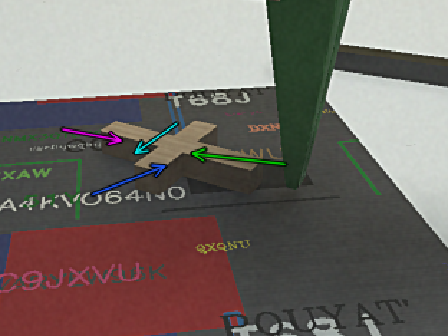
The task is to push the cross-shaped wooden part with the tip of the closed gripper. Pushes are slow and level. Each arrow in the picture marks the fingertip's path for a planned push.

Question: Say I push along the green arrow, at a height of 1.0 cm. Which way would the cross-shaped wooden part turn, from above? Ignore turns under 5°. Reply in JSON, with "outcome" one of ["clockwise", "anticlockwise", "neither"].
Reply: {"outcome": "clockwise"}
